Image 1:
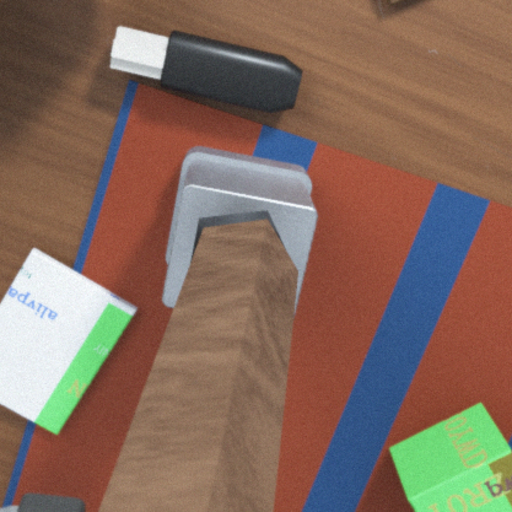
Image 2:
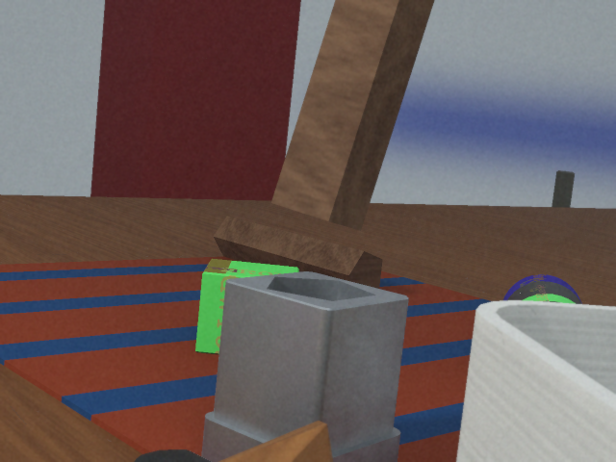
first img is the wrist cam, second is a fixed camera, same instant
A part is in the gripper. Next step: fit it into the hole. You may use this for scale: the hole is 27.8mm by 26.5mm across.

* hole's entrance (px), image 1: (238, 259)
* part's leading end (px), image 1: (244, 262)
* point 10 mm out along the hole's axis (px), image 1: (239, 271)
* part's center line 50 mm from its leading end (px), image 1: (210, 404)
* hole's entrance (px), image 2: (317, 288)
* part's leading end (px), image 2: (311, 215)
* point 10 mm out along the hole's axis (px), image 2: (322, 248)
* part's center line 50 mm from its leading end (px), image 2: (374, 17)
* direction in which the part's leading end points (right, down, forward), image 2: [-0.30, 0.95, 0.03]
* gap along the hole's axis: 18.4 mm
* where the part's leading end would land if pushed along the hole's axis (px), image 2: (303, 289)
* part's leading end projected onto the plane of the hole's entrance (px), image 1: (243, 239)

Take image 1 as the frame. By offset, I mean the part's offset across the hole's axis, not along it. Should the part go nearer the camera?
No

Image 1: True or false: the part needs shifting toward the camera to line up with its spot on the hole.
False

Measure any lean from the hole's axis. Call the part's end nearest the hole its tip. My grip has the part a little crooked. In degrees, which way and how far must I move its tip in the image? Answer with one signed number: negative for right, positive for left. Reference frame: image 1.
8°

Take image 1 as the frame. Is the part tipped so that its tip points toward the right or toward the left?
Its tip points toward the right.

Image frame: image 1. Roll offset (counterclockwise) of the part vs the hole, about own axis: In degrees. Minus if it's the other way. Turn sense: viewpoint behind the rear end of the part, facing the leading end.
+4

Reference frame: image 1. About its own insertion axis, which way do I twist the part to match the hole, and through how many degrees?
Clockwise, through 4 degrees.

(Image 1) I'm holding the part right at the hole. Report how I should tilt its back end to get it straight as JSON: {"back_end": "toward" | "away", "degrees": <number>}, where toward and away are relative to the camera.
{"back_end": "toward", "degrees": 10}

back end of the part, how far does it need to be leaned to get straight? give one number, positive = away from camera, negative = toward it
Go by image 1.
-10°

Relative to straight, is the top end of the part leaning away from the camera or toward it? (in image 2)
It leans 6 degrees away from the camera.
